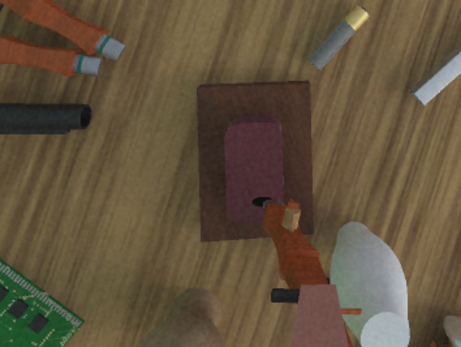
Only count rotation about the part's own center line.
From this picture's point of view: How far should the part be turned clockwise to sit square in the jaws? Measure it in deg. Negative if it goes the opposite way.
-16
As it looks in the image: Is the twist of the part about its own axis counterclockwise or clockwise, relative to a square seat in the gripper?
Clockwise
